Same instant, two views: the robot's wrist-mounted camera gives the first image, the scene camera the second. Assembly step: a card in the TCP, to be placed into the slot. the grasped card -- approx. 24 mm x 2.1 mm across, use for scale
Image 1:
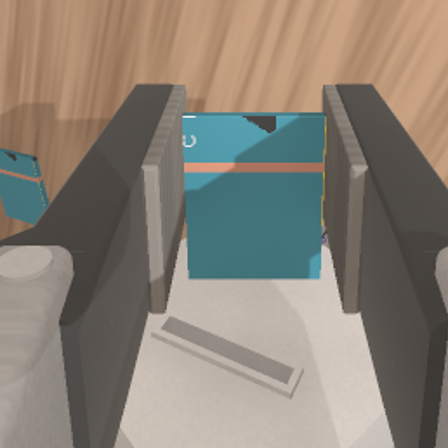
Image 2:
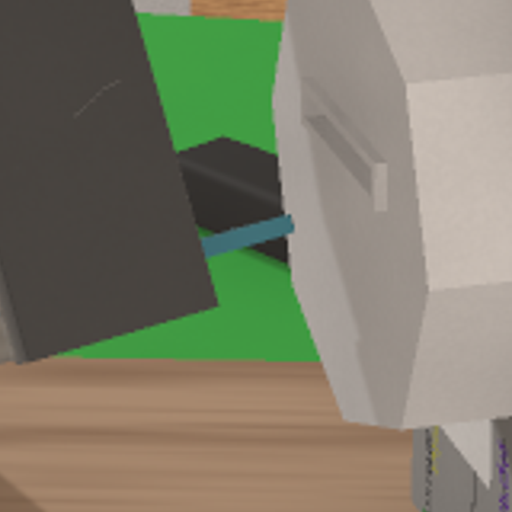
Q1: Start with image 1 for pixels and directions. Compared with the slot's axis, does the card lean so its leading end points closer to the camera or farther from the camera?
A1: Closer
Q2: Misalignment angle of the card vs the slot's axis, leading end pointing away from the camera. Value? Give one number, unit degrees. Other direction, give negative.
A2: -9.5
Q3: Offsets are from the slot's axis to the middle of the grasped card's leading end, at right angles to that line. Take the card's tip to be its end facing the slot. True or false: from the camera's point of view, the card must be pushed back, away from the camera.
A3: False
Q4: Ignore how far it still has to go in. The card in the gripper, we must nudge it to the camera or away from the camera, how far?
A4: To the camera, 8.6 mm.
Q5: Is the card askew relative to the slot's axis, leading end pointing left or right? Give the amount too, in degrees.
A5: Left, 0.2 deg
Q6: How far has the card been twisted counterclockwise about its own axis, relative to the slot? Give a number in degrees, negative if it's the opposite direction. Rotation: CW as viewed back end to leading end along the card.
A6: 26.2
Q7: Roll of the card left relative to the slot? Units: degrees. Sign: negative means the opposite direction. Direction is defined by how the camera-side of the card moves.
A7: -26.2
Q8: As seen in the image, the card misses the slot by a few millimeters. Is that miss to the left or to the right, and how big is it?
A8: To the right, 5.4 mm
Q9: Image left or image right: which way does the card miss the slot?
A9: Image right
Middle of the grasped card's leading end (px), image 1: (254, 276)
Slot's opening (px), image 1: (225, 348)
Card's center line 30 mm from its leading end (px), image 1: (254, 125)
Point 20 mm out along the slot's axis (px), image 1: (222, 263)
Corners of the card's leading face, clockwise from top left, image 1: (189, 273), (319, 273), (320, 280), (188, 280)
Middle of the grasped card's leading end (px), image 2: (265, 229)
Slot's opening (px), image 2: (337, 143)
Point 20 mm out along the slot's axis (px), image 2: (167, 161)
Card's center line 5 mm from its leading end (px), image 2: (225, 241)
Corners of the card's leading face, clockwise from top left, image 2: (236, 227), (290, 213), (296, 231), (241, 245)
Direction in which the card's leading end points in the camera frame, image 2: [0.95, -0.27, 0.18]
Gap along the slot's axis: 8.2 mm
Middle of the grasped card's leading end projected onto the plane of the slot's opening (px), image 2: (334, 222)
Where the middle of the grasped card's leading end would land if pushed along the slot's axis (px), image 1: (254, 308)
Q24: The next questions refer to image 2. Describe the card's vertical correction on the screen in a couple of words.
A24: Move it up
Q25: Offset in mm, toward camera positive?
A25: -4.7 mm
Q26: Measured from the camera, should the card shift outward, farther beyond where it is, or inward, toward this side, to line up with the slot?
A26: Inward
